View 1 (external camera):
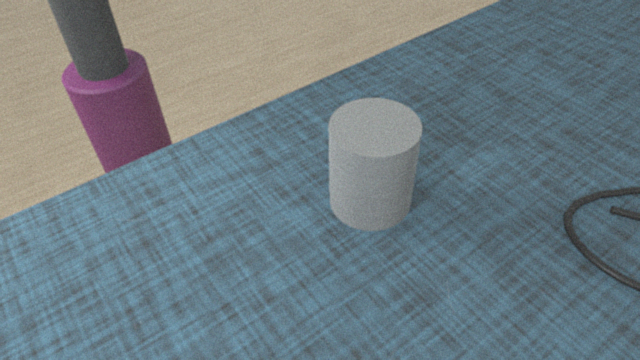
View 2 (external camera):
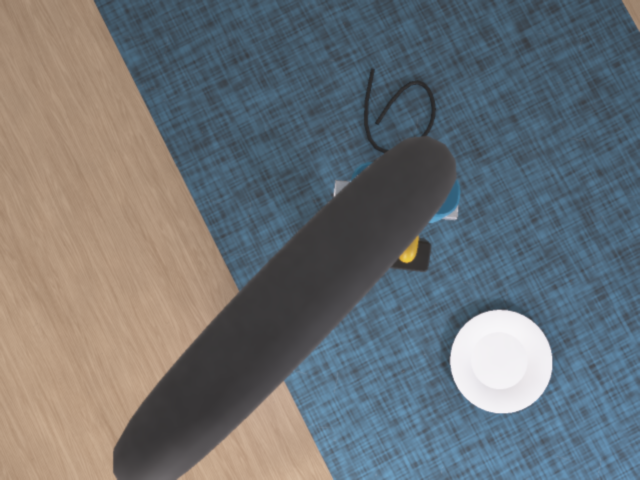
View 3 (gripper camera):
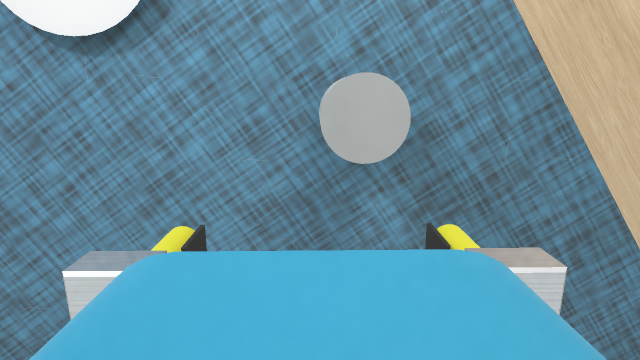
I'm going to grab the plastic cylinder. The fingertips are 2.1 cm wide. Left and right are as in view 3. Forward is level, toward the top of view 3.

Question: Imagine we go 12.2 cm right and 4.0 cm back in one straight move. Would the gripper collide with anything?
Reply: No.
